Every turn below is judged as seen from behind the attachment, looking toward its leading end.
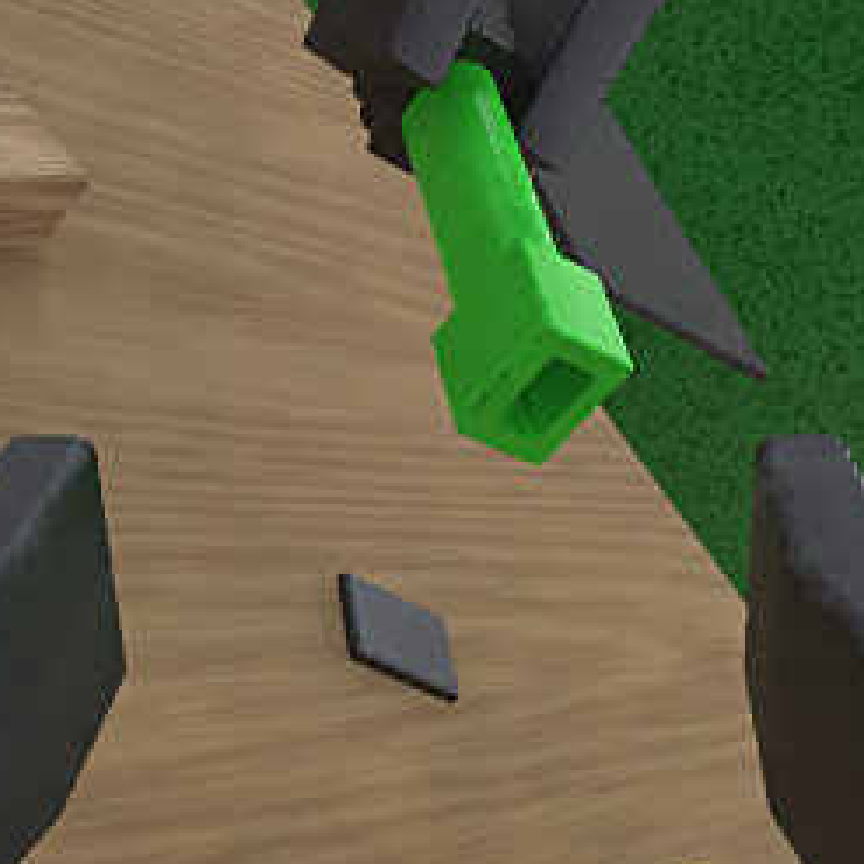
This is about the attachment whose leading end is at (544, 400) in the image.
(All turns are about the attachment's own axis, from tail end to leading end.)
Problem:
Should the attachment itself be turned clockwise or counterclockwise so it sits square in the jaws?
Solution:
counterclockwise
